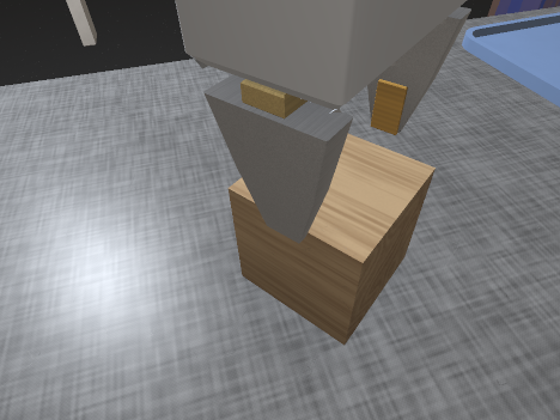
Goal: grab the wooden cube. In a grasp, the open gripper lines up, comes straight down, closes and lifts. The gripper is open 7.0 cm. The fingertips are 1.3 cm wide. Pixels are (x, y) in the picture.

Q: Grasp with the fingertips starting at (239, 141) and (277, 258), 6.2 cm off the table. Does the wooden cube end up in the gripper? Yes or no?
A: No
